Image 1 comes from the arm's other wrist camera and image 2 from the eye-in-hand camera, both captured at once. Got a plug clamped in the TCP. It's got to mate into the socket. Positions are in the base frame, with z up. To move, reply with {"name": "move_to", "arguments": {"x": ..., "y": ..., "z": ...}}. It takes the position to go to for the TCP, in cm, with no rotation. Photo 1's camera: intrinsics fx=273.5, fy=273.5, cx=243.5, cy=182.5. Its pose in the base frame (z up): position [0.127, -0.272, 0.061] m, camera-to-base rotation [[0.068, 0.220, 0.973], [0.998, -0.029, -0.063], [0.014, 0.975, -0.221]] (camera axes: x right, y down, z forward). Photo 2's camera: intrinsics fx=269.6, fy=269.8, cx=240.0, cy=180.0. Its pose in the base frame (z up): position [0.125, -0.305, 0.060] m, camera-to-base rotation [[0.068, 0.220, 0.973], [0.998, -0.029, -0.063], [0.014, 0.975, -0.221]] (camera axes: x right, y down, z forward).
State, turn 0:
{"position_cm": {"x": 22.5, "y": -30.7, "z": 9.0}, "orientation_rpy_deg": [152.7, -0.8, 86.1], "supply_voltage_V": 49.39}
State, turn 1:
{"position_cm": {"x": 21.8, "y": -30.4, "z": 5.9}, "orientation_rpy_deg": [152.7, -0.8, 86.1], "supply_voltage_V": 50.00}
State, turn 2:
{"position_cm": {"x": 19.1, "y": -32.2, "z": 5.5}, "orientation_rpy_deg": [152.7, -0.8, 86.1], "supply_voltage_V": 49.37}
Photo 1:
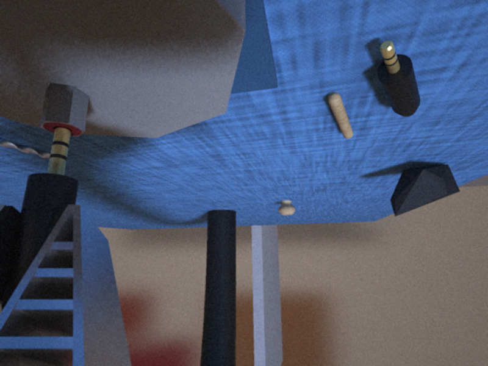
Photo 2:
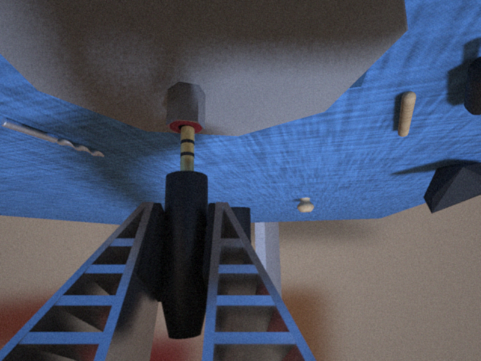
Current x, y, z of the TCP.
{"x": 19.1, "y": -32.2, "z": 5.5}
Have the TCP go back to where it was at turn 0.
{"name": "move_to", "arguments": {"x": 22.5, "y": -30.7, "z": 9.0}}
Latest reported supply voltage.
49.37 V
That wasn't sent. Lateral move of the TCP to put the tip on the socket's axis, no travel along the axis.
{"name": "move_to", "arguments": {"x": 19.2, "y": -32.3, "z": 5.5}}
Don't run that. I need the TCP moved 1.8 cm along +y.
{"name": "move_to", "arguments": {"x": 19.1, "y": -30.4, "z": 5.5}}
